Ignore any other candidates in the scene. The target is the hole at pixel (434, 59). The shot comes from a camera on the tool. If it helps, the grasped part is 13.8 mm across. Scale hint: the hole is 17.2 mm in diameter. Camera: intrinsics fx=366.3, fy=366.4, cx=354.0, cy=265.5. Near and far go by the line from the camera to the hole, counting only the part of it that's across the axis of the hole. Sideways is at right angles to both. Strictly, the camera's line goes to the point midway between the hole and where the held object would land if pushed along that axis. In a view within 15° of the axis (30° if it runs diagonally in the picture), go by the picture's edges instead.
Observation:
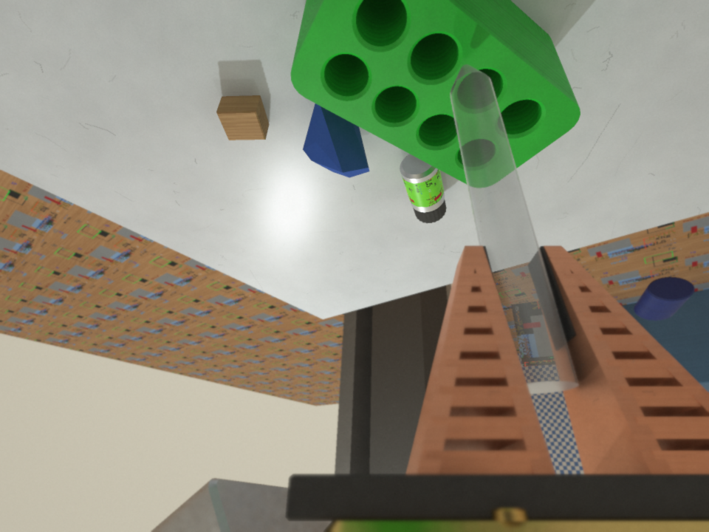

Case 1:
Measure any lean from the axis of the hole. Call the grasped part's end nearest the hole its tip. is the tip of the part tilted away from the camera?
no

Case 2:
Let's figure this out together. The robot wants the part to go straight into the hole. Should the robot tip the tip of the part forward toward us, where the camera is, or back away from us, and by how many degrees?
Back away from us, 2 degrees.

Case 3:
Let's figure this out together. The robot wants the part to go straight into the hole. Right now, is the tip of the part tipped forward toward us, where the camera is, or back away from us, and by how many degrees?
Forward toward us, 2 degrees.

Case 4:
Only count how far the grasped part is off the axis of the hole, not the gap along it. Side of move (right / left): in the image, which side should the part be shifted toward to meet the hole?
Left

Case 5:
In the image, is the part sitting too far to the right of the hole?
Yes

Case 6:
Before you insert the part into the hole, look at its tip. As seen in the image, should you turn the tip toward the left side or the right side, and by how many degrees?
The right side, 2 degrees

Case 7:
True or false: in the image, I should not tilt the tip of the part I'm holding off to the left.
True

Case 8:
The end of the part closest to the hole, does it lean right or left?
It leans left.

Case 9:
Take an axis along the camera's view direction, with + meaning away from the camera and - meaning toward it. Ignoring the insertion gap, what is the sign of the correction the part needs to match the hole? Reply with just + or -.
-
